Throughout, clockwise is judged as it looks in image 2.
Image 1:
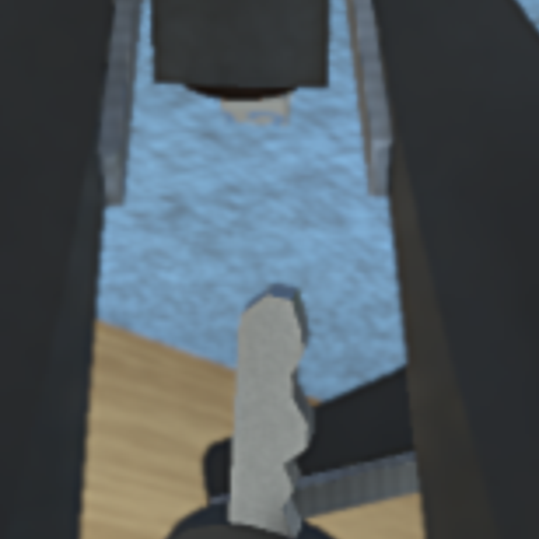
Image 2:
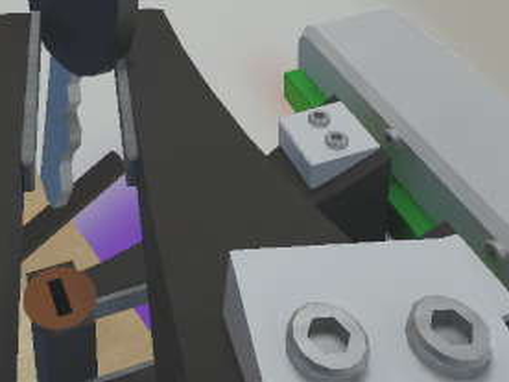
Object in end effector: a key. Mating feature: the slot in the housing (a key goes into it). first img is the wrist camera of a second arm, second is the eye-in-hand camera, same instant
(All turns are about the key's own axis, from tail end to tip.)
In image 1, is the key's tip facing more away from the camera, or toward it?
Toward
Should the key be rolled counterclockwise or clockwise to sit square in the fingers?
Clockwise
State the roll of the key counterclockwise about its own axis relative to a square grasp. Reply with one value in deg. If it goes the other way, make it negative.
31
